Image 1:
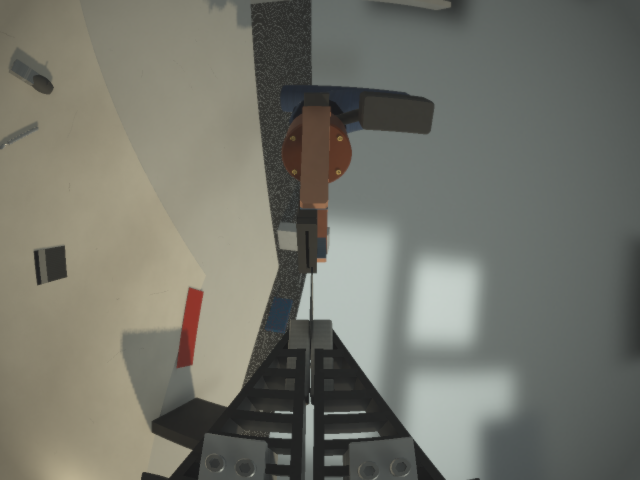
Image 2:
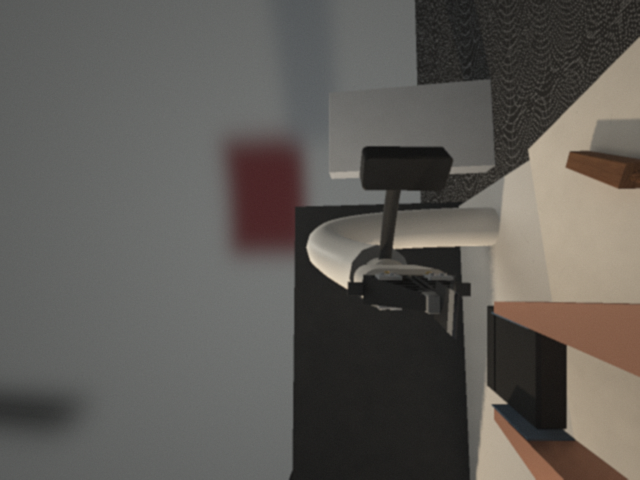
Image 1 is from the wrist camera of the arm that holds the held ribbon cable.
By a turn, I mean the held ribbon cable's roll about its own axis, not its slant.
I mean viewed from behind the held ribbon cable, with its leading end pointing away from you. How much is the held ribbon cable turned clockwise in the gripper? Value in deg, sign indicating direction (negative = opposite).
0
